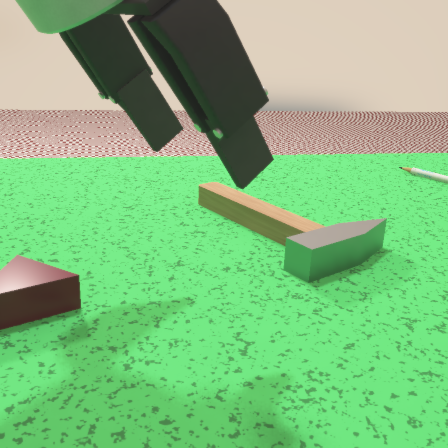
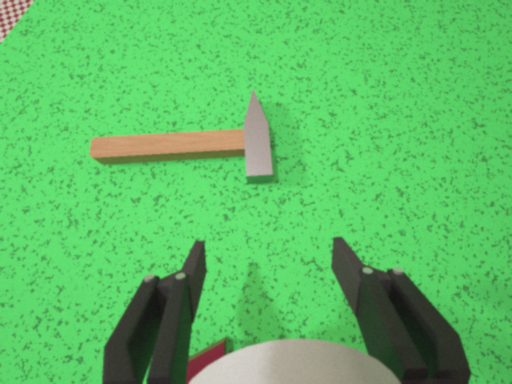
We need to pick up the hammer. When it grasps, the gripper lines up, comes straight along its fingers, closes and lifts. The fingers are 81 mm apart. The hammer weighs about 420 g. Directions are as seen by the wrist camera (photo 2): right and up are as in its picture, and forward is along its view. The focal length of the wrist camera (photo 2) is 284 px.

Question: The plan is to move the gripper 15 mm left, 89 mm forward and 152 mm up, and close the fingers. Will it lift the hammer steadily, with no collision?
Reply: No

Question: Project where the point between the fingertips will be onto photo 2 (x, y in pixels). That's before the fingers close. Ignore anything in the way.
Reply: (248, 74)

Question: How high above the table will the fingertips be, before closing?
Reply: 53 mm
